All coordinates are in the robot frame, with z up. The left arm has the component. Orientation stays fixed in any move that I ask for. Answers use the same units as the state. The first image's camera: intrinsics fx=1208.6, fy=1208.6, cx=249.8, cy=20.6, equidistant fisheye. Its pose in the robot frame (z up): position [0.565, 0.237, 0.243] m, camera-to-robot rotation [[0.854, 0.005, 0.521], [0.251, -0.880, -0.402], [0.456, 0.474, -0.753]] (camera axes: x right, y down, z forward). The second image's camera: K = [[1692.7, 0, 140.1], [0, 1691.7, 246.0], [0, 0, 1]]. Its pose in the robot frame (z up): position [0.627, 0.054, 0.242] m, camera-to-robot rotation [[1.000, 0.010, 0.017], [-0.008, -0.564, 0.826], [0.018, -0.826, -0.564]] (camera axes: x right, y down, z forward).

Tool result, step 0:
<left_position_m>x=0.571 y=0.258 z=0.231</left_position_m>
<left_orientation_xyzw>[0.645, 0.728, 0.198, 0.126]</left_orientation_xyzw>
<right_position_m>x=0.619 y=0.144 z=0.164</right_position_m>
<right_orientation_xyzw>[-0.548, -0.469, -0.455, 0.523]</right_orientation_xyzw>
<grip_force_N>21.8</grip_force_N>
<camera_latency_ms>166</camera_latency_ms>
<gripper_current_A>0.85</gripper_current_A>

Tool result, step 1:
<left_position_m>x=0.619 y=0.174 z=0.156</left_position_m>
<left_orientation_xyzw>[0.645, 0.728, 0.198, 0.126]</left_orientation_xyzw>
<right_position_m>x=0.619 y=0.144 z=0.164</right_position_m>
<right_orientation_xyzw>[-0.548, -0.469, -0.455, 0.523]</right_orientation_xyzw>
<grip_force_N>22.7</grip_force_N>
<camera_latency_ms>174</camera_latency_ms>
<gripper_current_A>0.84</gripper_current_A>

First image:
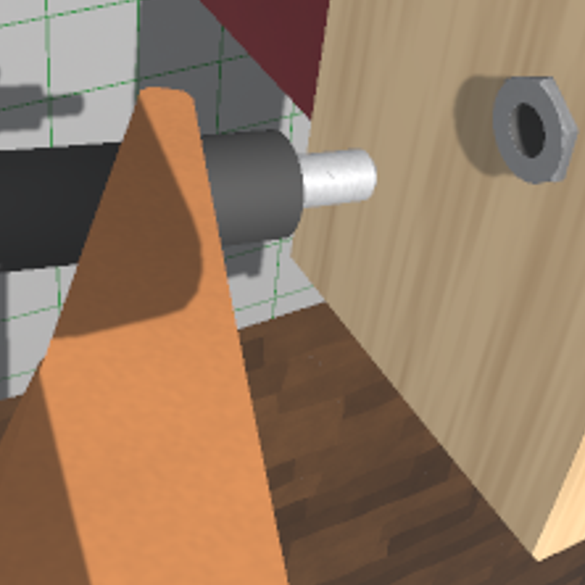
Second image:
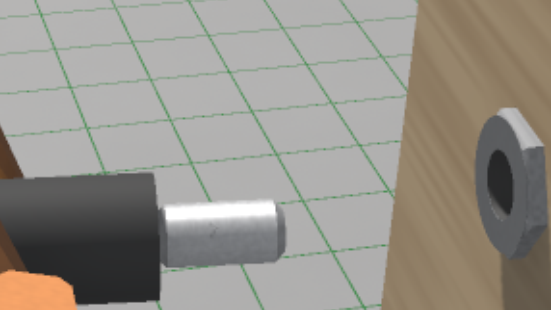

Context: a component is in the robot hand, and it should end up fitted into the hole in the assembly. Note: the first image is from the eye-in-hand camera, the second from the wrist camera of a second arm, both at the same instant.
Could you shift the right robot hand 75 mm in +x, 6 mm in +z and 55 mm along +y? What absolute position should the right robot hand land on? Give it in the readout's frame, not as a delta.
x=0.694 y=0.199 z=0.170
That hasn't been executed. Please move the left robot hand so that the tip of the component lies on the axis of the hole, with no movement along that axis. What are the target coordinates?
x=0.619 y=0.176 z=0.158
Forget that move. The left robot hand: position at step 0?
x=0.571 y=0.258 z=0.231
